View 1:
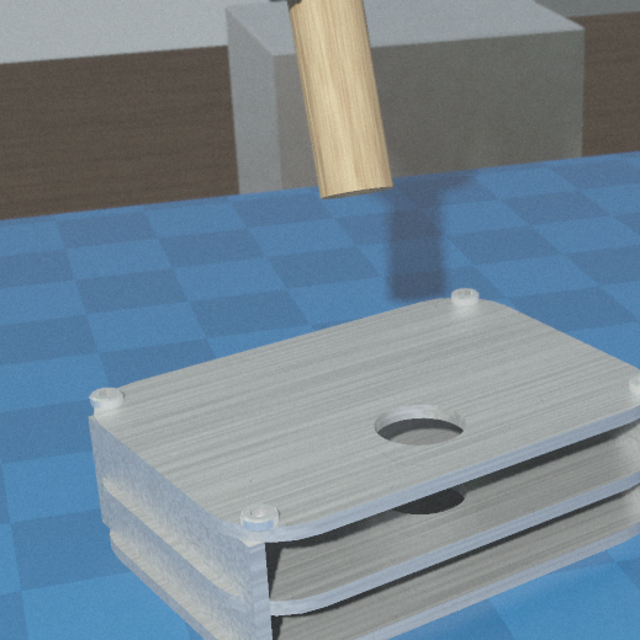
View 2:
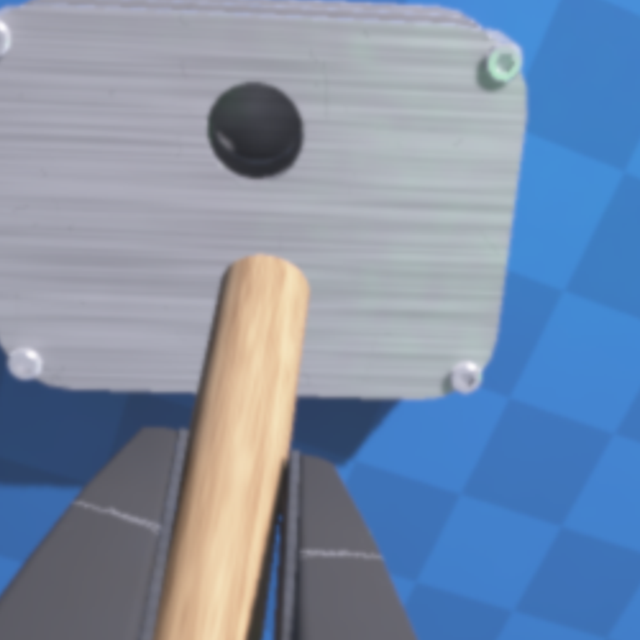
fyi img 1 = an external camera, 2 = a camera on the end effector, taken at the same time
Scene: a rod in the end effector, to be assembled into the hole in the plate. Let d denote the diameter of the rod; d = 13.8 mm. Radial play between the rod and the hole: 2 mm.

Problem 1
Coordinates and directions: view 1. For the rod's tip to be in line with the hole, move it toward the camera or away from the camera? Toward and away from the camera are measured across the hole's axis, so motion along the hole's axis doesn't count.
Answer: Toward
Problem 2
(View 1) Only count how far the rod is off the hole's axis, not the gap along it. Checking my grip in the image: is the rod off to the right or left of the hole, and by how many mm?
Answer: Left, 10 mm
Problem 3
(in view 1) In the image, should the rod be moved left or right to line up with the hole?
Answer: Right
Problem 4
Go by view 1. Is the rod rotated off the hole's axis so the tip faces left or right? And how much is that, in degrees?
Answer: Right, 8 deg
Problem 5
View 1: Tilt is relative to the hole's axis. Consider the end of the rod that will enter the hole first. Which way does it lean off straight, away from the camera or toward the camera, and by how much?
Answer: Toward the camera, 21°
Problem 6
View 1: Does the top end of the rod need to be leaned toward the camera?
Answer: Yes
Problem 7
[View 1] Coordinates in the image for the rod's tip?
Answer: (357, 193)
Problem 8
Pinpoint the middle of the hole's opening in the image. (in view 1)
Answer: (420, 424)
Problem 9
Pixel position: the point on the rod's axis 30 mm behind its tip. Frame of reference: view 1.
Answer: (329, 29)
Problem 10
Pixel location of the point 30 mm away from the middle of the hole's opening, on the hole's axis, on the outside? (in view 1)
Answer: (416, 278)
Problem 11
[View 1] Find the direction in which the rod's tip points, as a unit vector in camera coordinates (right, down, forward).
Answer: [0.16, 0.98, 0.12]
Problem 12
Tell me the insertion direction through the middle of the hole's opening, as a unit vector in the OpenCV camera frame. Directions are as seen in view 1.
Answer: [0.01, 0.88, 0.47]
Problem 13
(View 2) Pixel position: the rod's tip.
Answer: (265, 290)
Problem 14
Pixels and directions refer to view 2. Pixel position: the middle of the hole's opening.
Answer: (254, 133)
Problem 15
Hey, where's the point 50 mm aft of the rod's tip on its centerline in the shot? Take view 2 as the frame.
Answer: (218, 559)
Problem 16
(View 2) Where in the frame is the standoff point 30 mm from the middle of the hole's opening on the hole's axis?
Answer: (249, 174)
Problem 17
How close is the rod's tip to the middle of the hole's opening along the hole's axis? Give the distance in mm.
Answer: 43 mm
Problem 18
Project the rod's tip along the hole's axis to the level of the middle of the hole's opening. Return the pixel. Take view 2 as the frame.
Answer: (270, 212)
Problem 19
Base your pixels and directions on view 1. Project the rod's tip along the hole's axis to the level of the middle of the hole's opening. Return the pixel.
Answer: (366, 403)
